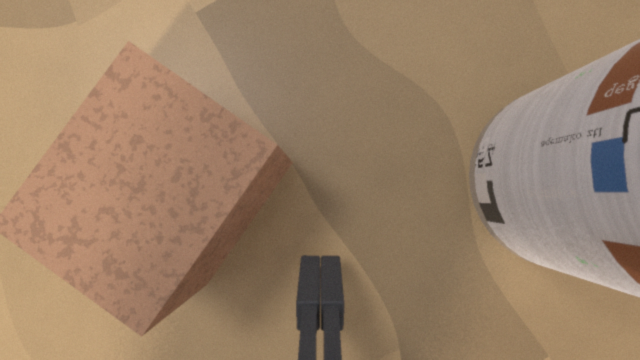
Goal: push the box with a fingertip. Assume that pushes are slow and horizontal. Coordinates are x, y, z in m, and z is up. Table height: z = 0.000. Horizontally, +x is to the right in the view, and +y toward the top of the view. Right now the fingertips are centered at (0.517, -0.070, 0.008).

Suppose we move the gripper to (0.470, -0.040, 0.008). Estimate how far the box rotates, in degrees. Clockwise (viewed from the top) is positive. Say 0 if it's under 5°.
0

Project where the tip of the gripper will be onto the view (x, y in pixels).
(199, 191)

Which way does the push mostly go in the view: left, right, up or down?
left

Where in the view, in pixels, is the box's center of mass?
(175, 187)
